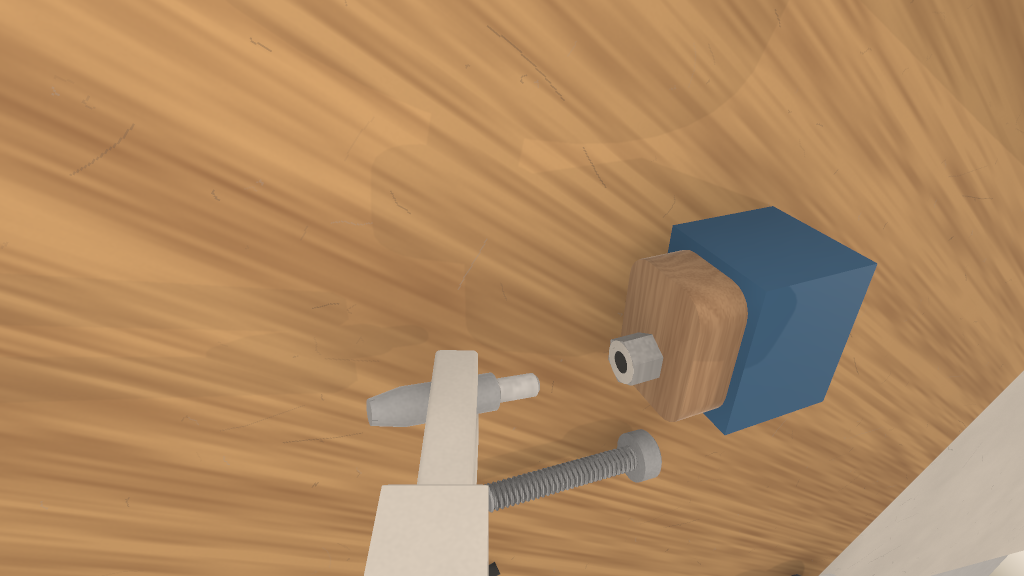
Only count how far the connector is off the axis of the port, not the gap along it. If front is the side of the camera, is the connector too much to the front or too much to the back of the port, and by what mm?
Too much to the front, 2 mm.
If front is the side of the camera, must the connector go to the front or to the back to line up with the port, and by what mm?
To the back, 2 mm.
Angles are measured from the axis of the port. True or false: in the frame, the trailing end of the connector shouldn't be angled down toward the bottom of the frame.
False
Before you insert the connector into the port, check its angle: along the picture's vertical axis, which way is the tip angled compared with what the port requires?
Down
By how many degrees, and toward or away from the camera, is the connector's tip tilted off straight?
5 degrees, away from the camera.
